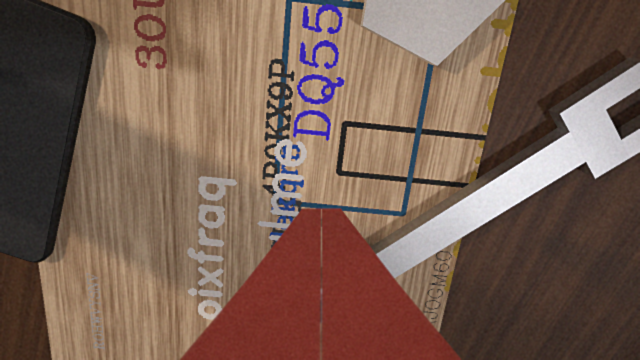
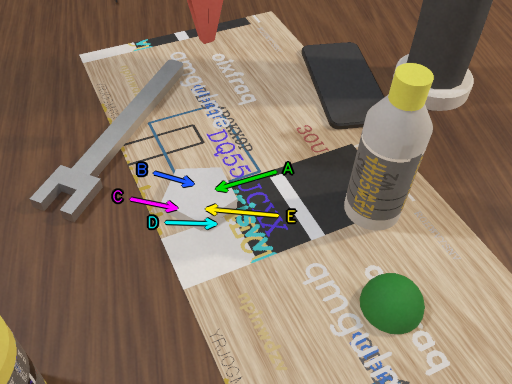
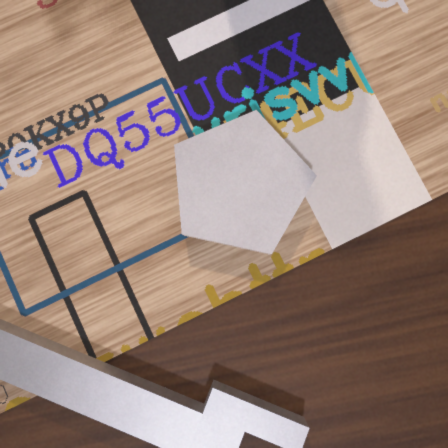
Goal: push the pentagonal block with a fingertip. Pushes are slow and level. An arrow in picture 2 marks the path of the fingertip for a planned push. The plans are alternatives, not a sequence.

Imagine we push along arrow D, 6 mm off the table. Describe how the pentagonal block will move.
It slides, and turns counterclockwise by about 25° (seen from above).

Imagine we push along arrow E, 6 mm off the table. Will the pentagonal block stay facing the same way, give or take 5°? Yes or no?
No
